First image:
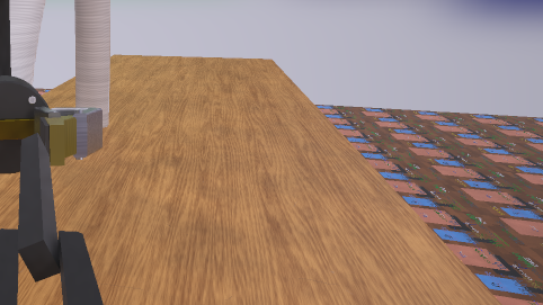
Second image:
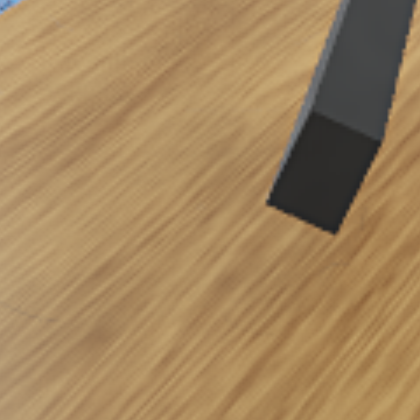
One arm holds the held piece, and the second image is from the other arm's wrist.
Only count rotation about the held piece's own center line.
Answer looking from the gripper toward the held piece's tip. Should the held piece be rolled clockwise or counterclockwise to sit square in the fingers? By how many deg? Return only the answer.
Clockwise, 28°
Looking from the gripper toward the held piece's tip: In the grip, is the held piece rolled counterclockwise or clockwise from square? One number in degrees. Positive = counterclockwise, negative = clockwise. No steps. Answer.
28
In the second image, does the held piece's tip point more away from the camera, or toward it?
Toward
